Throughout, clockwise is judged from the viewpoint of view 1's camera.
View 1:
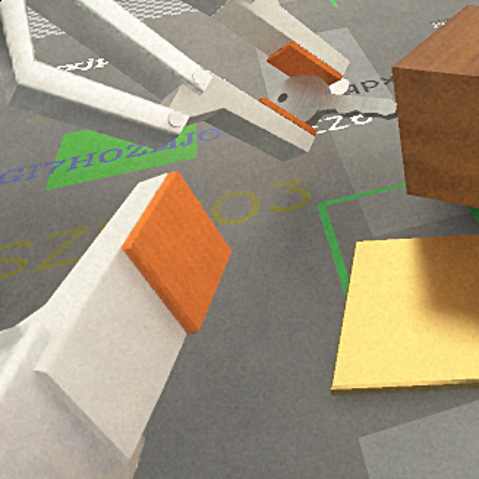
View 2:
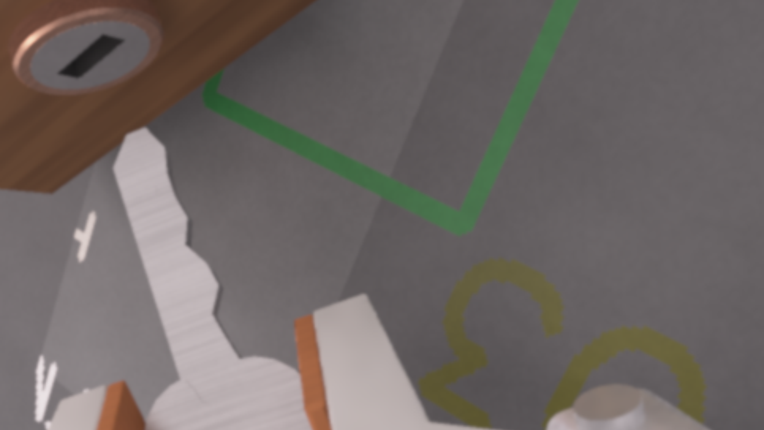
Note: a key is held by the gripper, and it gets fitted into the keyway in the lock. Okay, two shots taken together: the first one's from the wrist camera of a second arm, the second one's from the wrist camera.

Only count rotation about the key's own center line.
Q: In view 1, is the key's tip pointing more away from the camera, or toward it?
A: toward
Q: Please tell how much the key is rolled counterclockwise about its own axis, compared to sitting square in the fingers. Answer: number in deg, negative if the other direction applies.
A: 0
